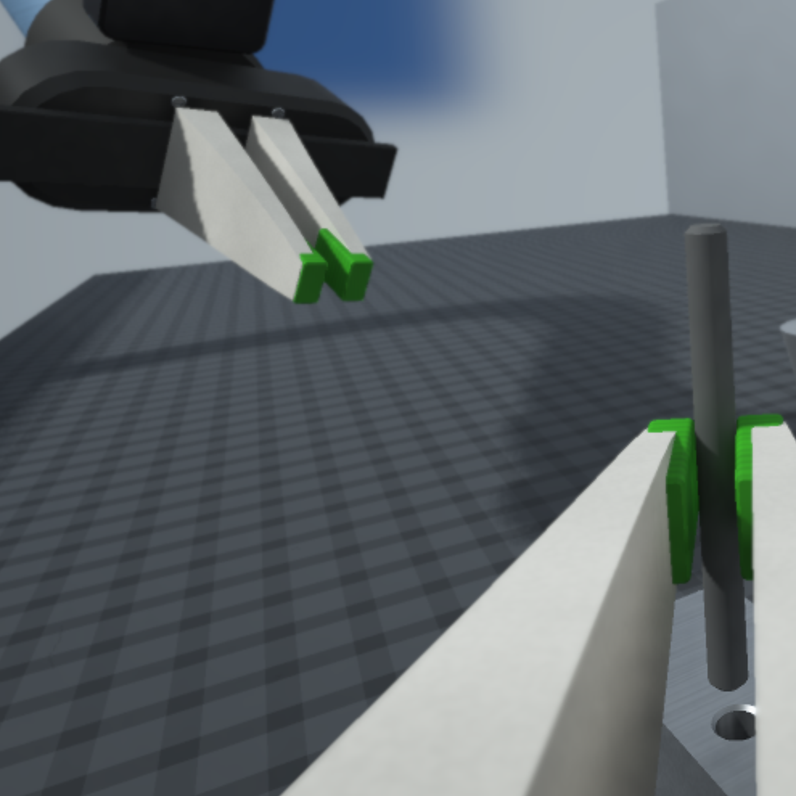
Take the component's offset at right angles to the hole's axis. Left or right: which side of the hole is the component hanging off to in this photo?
left
